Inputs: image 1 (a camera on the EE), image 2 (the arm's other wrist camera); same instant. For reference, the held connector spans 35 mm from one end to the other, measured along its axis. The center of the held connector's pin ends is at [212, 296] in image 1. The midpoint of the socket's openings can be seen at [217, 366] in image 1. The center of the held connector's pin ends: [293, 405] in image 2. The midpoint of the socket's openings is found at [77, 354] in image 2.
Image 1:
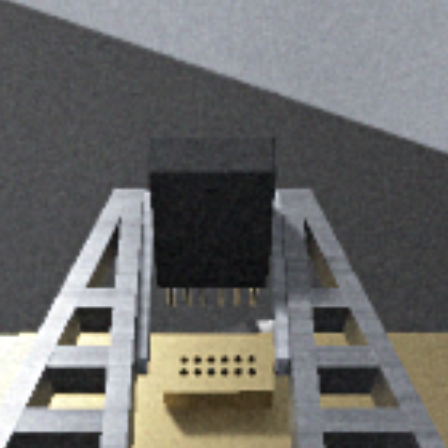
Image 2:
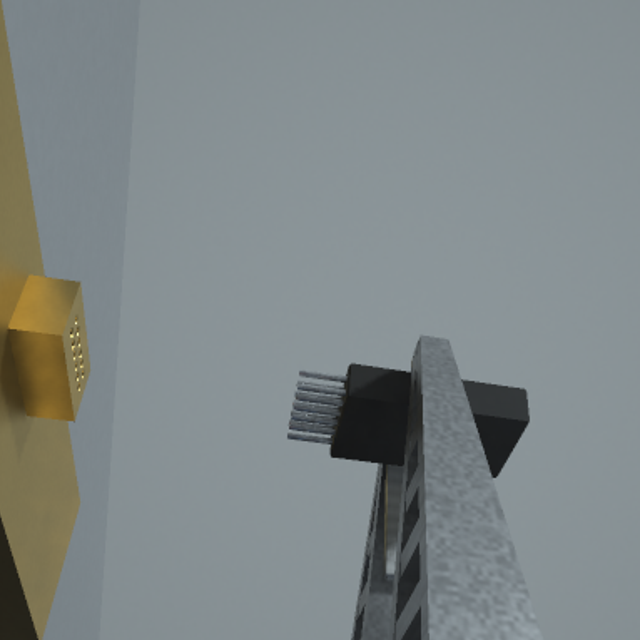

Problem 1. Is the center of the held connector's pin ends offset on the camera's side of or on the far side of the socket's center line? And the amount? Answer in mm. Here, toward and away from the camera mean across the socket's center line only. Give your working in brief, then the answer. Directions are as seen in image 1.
Image 1: tip at [212, 296], socket at [217, 366]
Image 2: tip at [293, 405], socket at [77, 354]
Let g be the gap along the axis, d the offset away from image 1's camera, and s the offset to the right in image 1
s ≈ -0.7 mm
In image 1 it looks 10.7 mm out along the axis: 0.47 g + 0.89 d = 10.7
In image 2 it looks 30.9 mm out along the axis: 0.98 g + 0.12 d + 0.16 s = 30.9
Solving: g = 32.3 mm, d = -5.0 mm
So: Camera's side, 5.0 mm

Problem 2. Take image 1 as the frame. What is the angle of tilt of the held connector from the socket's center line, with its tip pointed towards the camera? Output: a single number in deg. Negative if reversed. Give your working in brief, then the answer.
If it were straight, the held connector would be seen about 32° from end-on
It's seen about 31° from end-on
Its back end leans 32 - 31 = 1° towards the camera, so its tip points away from the camera
So: -1
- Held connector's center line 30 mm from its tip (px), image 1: [212, 176]
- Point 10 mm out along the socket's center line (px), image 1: [217, 339]
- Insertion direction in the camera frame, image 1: [0.01, 0.65, 0.76]
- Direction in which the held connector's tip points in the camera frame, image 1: [0.00, 0.64, 0.76]
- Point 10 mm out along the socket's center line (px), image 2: [147, 363]
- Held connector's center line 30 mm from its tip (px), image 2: [484, 431]
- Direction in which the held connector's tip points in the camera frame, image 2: [-0.97, -0.15, -0.17]
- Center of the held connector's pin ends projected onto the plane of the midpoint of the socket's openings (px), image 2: [68, 377]
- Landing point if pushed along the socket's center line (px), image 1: [214, 390]

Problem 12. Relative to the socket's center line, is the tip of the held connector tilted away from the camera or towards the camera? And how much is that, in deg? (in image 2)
0 degrees
